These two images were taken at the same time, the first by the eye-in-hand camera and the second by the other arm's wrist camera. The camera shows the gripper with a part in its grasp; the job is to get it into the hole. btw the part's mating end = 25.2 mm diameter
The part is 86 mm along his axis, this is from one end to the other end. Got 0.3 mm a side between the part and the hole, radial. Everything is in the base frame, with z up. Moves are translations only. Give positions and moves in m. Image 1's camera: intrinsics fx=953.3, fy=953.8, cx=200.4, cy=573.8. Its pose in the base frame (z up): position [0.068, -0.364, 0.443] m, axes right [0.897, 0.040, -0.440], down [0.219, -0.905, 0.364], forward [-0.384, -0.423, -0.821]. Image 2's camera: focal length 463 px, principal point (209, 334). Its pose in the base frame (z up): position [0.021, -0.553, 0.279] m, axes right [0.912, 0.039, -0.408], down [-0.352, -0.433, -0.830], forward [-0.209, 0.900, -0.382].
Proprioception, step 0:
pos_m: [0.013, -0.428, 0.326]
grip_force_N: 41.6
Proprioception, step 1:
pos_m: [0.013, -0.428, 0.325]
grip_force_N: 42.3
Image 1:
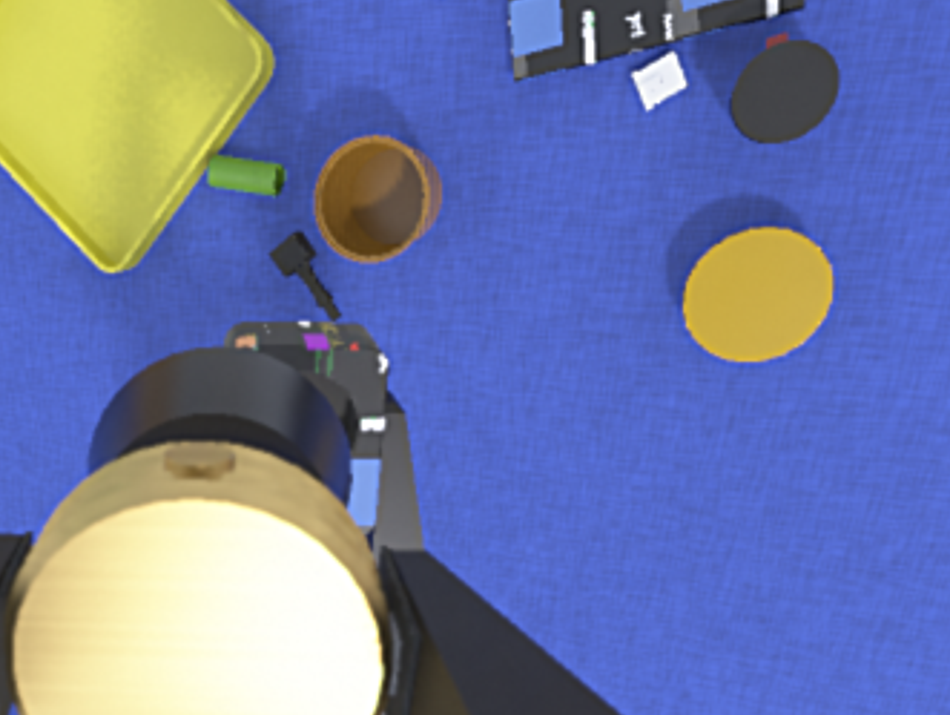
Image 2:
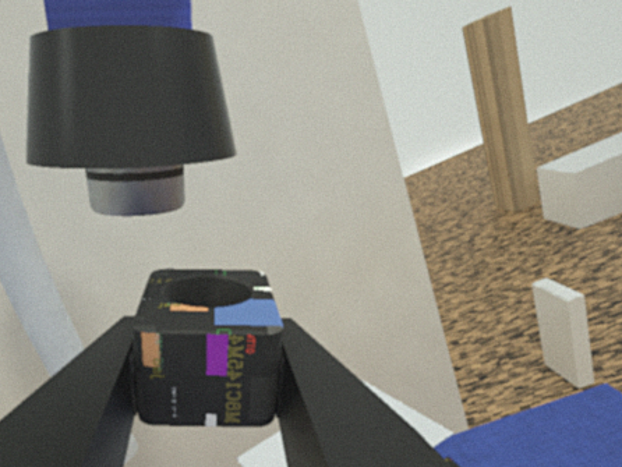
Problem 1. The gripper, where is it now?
[0.013, -0.428, 0.325]
